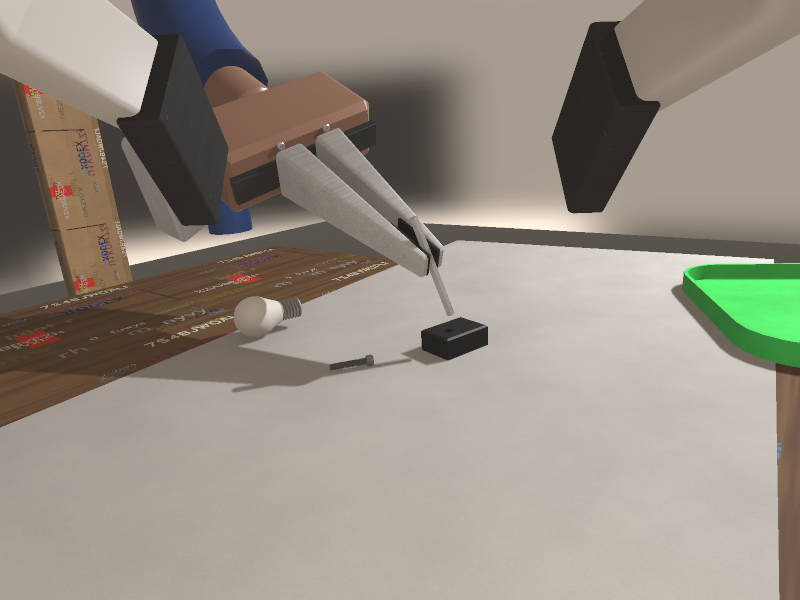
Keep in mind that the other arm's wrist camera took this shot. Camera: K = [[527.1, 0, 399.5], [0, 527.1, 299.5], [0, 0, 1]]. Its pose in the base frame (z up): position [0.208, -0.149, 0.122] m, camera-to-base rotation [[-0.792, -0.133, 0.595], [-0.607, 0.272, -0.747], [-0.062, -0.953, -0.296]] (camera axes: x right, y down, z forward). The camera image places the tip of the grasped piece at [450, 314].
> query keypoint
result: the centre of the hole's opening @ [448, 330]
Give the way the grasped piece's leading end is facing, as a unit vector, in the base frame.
[-0.22, -0.22, -0.95]
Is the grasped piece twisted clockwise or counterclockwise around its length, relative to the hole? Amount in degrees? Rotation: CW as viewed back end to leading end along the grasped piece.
Unclear from this view: somewhere between 36.0 degrees clockwise and 16.0 degrees counterclockwise. A closer look or another angle would help.
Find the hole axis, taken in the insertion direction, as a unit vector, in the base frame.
[0.00, 0.00, -1.00]
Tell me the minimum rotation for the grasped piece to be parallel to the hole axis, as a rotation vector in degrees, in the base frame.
[13, -13, 0]
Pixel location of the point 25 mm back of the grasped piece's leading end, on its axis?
[435, 275]
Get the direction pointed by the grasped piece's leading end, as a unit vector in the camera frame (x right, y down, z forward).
[0.37, 0.88, 0.31]
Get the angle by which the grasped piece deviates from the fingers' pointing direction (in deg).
52.3
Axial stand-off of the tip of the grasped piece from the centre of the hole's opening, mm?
10.6 mm
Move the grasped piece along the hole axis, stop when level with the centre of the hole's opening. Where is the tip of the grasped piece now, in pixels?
[451, 331]
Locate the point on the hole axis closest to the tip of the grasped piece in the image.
[448, 313]
